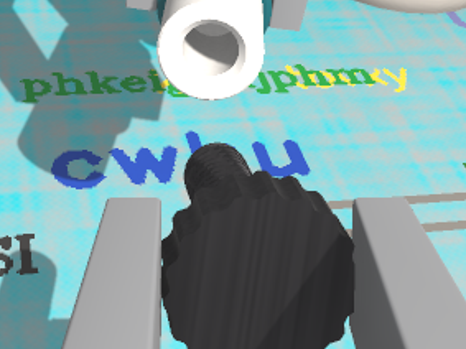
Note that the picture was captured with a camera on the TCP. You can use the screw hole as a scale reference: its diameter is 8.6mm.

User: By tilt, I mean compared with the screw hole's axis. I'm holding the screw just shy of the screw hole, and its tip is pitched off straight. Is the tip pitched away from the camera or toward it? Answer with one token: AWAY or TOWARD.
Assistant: AWAY
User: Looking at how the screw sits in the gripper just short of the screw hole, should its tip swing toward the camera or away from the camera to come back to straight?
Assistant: Its tip should swing 9.2° toward the camera.
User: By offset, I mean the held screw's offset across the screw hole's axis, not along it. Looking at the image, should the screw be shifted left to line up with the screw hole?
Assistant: Yes
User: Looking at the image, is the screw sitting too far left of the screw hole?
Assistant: No
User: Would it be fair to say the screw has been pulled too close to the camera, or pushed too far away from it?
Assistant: pushed
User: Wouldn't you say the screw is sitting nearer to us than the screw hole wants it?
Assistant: No
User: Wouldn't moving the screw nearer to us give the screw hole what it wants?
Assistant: Yes
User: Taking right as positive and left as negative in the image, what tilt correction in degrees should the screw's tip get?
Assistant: 10.8°
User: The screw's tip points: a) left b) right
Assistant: a
